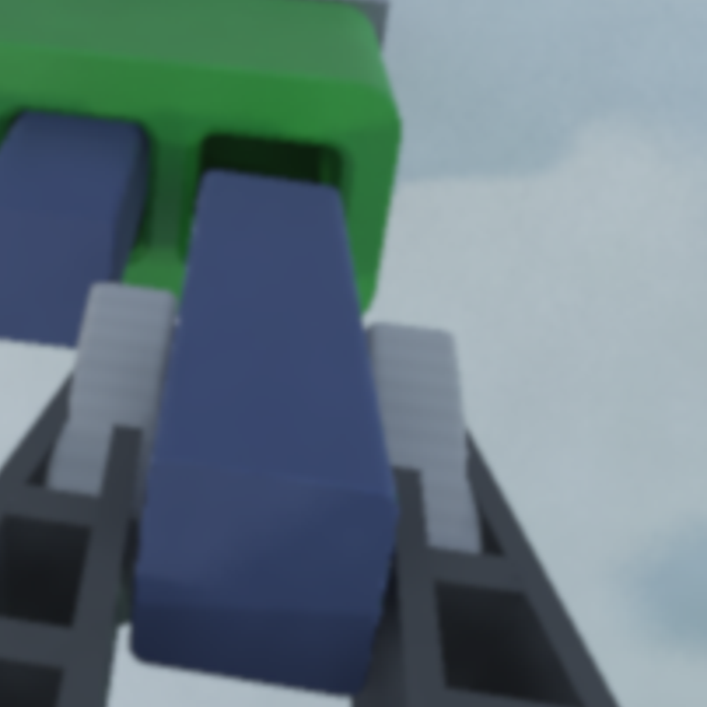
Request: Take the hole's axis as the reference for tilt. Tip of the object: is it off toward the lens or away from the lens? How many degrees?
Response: Away from the lens, 5°

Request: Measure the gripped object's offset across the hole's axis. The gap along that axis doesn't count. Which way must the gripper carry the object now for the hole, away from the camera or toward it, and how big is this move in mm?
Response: Toward the camera, 0.9 mm.
